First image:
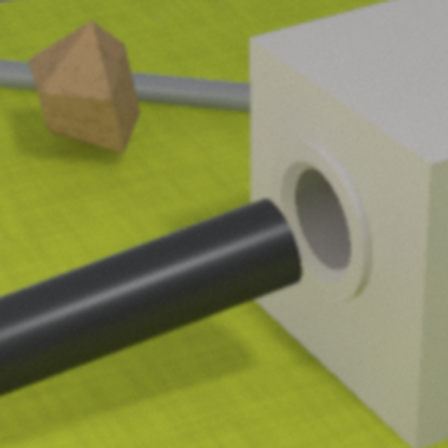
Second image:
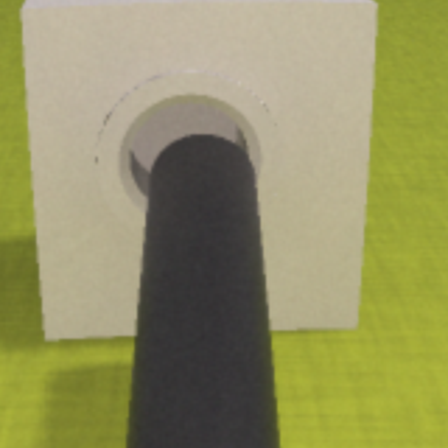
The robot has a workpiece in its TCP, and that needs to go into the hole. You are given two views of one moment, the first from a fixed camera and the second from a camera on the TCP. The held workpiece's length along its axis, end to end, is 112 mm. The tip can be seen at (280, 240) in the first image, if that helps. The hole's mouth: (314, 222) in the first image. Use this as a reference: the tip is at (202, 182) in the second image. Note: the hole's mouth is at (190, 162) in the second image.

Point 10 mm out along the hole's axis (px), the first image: (270, 235)
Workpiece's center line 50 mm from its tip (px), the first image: (41, 330)
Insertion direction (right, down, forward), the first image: [0.93, -0.25, 0.29]
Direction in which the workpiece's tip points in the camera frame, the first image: [0.93, -0.33, 0.16]
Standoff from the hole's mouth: 8.7 mm
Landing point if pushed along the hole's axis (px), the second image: (198, 166)
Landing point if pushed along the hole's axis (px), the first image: (318, 228)

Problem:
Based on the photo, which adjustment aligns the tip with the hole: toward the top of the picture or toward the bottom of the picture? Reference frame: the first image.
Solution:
Up

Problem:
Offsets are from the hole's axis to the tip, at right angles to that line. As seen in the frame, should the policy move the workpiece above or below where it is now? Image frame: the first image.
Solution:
Above

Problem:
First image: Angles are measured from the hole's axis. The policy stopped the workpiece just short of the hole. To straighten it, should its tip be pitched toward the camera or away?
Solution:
Its tip should be pitched away from the camera.

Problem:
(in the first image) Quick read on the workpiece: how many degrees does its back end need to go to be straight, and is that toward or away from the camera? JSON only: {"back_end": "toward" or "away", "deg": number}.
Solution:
{"back_end": "toward", "deg": 8}

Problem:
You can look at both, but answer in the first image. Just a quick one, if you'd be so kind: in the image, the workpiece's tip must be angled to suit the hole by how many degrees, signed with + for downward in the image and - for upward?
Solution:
+3°

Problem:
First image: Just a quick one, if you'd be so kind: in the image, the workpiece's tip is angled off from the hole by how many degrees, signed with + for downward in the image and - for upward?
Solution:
-3°

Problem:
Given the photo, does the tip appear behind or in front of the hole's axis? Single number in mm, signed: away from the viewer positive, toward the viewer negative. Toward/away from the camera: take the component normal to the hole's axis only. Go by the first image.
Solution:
-0.7

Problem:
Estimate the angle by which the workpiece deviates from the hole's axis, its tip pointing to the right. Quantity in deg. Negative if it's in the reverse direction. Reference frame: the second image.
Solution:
+6

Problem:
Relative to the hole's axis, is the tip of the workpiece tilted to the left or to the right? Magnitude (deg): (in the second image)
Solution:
Right, 6°
